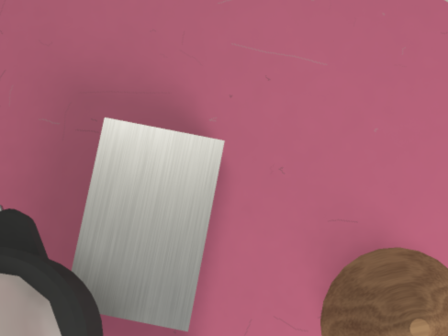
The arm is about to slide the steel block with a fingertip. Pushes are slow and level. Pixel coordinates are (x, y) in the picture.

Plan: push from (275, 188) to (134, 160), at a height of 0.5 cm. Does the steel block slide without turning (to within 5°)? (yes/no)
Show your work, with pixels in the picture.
In the picture, it goes mostly left.
The center of mass is at (146, 224).
The push's line passes above the center of mass.
Pushing left, above the center of mass, turns it counterclockwise.
Answer: no
